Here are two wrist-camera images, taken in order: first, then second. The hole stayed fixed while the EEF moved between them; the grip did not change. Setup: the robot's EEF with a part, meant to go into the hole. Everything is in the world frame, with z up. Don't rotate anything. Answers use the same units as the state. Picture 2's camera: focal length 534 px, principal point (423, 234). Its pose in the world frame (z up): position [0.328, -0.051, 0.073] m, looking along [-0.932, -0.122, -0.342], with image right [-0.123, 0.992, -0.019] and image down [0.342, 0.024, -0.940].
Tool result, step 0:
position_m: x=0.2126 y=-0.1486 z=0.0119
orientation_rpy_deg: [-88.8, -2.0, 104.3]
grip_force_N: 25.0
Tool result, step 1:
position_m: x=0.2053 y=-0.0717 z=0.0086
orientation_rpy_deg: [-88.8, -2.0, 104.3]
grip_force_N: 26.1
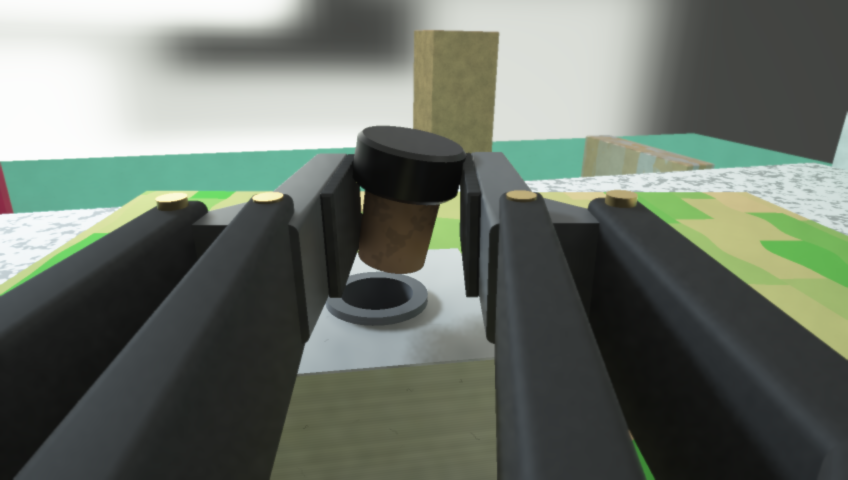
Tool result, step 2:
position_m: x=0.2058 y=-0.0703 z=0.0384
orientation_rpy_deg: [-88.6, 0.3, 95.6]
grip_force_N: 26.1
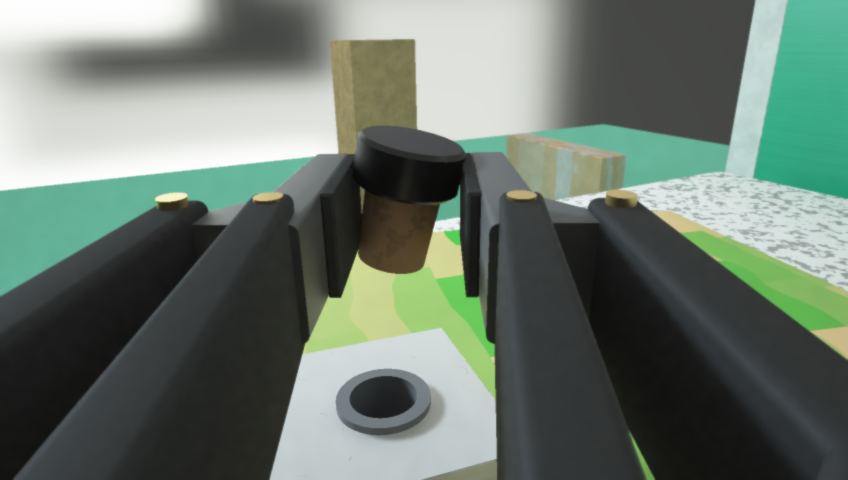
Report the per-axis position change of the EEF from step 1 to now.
x=0.0005 y=0.0014 z=0.0298

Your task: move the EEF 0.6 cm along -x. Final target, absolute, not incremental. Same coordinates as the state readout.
x=0.1998 y=-0.0703 z=0.0384
